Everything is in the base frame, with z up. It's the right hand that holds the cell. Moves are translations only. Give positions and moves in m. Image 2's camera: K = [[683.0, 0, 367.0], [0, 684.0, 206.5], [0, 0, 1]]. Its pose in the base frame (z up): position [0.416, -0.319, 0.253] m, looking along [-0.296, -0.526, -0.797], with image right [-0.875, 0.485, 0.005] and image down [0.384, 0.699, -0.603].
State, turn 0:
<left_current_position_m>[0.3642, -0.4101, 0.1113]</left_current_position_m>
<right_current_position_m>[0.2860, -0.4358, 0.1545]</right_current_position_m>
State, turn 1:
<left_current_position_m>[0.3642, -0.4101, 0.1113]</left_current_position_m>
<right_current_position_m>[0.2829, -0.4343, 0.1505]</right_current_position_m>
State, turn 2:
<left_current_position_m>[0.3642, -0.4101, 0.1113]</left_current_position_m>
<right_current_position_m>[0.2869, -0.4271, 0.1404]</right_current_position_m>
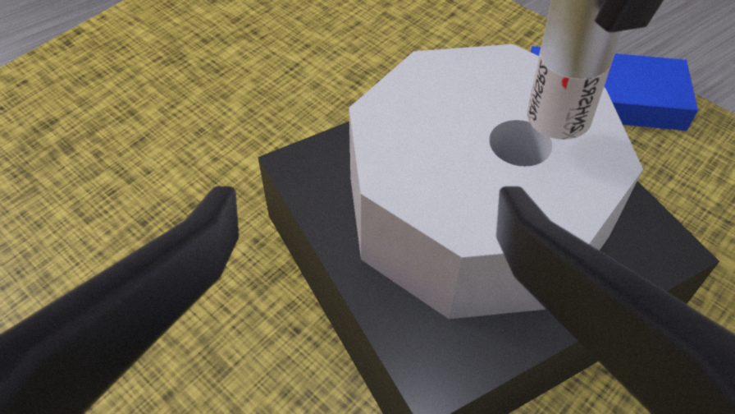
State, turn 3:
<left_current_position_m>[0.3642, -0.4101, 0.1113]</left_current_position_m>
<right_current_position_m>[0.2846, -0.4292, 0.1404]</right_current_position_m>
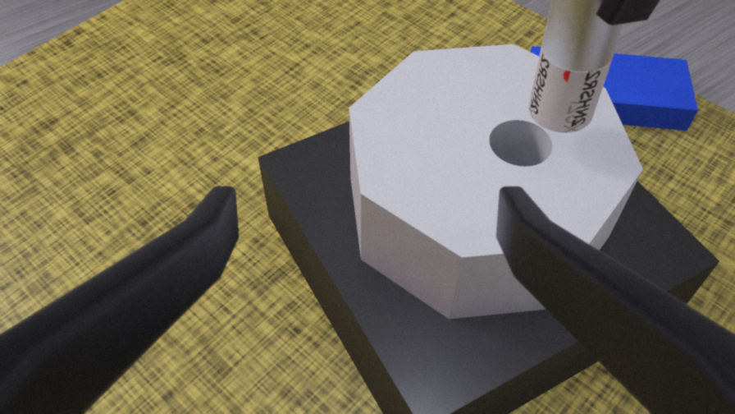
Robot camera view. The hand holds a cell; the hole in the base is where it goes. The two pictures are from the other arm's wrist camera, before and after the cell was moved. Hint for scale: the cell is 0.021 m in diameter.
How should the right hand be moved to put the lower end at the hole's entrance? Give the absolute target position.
[0.2957, -0.4322, 0.1277]
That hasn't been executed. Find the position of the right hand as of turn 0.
[0.2860, -0.4358, 0.1545]
